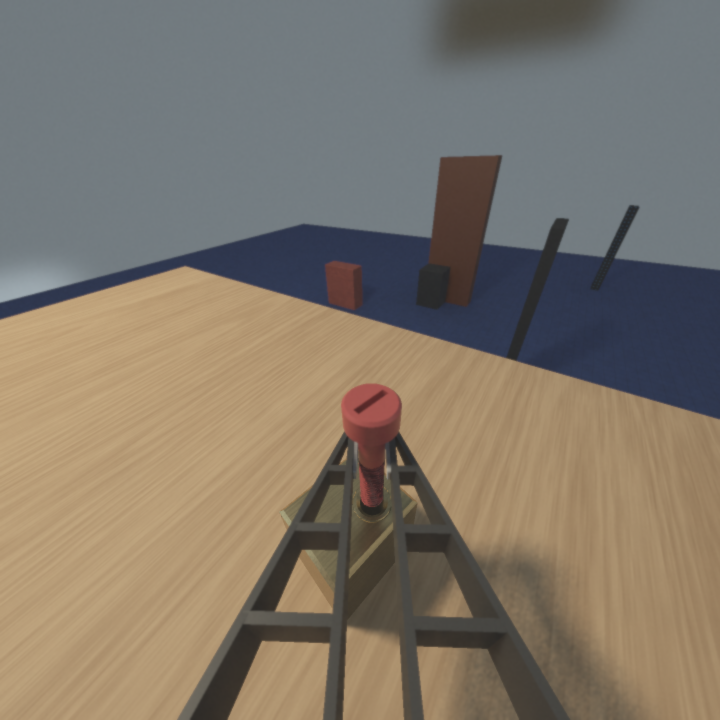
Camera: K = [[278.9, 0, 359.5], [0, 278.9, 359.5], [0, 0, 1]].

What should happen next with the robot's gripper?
It's lined up and straight, so slide it straight in.
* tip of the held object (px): (371, 496)
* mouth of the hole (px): (372, 500)
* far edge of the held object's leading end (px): (371, 485)
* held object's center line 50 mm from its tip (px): (371, 432)
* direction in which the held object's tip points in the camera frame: [0.03, 0.81, 0.59]
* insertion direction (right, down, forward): [0.03, 0.81, 0.59]
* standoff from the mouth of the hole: 5.2 mm
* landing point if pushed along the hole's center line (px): (372, 501)
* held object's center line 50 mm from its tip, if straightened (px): (371, 432)
